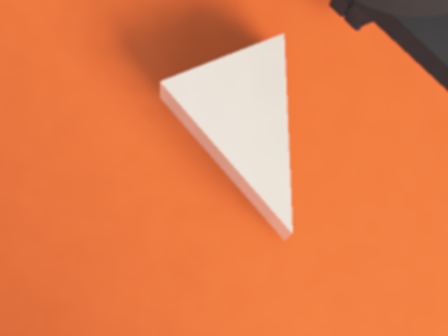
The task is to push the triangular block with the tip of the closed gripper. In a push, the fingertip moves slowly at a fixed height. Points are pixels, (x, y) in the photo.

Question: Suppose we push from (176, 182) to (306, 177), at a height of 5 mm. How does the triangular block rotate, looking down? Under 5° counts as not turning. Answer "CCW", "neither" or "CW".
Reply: CCW
